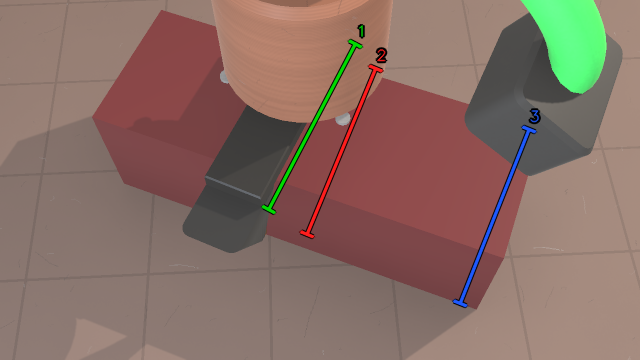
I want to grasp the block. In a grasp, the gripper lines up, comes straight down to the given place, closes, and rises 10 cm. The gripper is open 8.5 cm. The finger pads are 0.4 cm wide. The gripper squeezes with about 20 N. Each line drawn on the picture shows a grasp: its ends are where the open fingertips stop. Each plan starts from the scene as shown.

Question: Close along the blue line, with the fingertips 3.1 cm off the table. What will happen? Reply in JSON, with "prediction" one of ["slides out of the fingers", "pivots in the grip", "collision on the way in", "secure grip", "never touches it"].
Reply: {"prediction": "pivots in the grip"}

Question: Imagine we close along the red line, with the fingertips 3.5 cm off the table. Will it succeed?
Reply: Yes.
